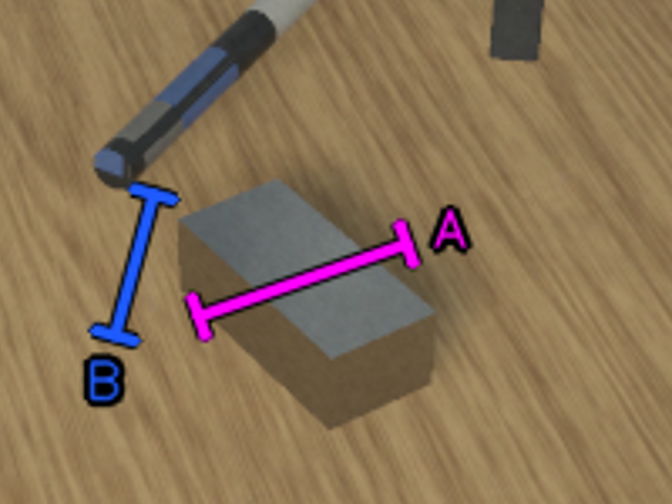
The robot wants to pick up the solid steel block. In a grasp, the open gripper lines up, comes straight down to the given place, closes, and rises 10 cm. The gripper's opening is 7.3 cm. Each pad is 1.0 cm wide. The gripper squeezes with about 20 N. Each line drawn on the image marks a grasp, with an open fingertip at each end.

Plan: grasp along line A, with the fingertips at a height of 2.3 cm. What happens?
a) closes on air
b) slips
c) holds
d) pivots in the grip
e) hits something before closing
c
